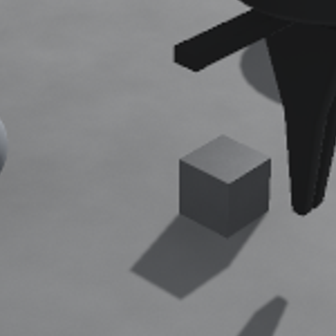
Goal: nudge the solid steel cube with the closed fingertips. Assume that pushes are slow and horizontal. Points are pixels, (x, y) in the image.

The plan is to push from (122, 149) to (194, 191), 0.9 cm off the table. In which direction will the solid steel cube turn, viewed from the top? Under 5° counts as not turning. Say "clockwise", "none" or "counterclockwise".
counterclockwise
